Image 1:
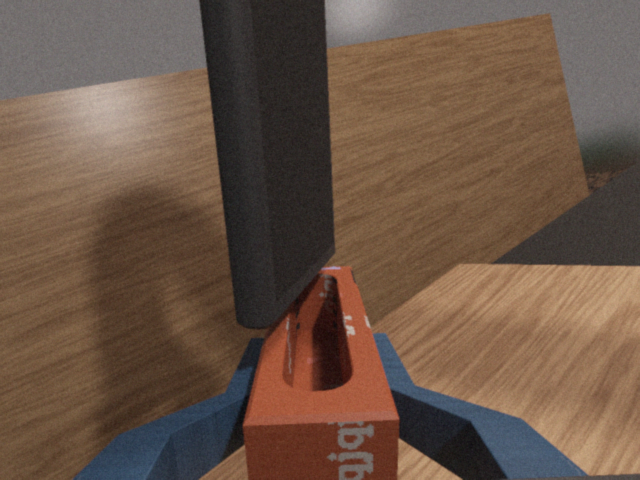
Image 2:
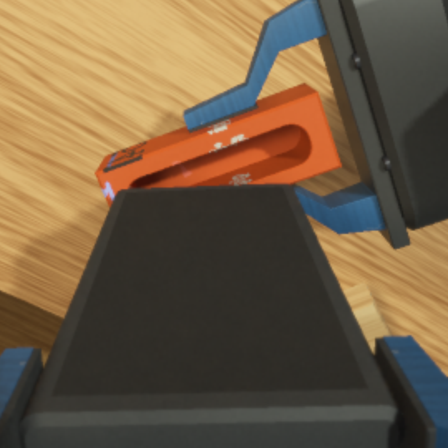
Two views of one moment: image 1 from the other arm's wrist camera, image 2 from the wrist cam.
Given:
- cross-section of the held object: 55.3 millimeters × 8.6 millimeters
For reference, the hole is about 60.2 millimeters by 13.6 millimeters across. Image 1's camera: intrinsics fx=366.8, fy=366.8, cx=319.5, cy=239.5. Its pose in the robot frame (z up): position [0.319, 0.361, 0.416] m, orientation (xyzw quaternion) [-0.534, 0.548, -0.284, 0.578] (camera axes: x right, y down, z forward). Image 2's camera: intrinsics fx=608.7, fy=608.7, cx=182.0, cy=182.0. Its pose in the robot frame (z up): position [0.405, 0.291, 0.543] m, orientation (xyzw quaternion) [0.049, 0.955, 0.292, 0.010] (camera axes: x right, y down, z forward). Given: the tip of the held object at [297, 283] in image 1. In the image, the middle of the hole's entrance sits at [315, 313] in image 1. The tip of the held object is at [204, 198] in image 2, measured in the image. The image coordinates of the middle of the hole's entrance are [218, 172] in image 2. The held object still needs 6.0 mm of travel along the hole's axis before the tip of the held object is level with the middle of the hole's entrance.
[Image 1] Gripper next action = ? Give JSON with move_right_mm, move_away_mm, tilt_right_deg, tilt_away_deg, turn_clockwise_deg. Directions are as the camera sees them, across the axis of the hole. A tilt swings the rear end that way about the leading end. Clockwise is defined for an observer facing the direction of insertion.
{"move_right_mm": 4.5, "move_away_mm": -6.6, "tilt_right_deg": 1, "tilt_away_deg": -1, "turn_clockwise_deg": -18}
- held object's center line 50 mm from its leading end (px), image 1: [283, 84]
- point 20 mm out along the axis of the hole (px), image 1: [313, 238]
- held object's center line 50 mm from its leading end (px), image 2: [205, 267]
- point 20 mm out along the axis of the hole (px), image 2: [220, 190]
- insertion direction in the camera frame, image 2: [0.02, -0.27, 0.96]
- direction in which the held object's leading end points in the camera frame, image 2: [0.03, -0.30, 0.95]
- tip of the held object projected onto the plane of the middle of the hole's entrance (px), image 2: [203, 192]
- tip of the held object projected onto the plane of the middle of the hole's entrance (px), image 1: [298, 303]

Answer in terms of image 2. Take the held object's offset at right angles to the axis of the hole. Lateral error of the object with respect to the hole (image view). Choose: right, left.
Left

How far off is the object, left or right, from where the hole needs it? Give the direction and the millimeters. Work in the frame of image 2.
5 mm left
